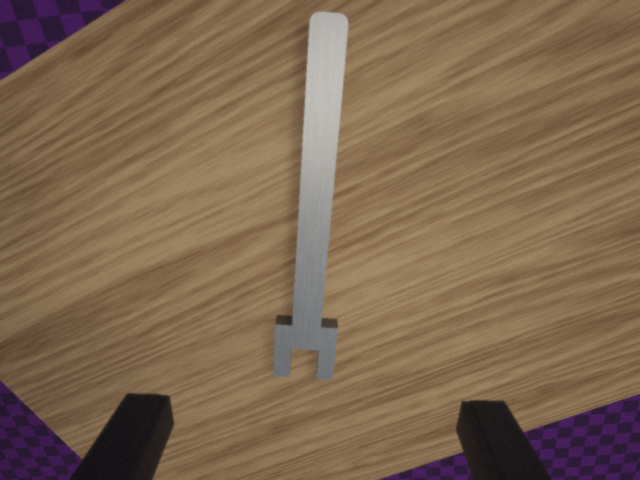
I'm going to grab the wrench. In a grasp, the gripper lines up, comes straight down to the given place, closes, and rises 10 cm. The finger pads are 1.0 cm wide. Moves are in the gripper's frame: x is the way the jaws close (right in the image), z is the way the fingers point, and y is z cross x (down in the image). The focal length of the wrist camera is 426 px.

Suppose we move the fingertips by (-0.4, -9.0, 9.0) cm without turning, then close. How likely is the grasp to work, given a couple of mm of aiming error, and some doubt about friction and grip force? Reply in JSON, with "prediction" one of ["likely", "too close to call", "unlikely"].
{"prediction": "too close to call"}
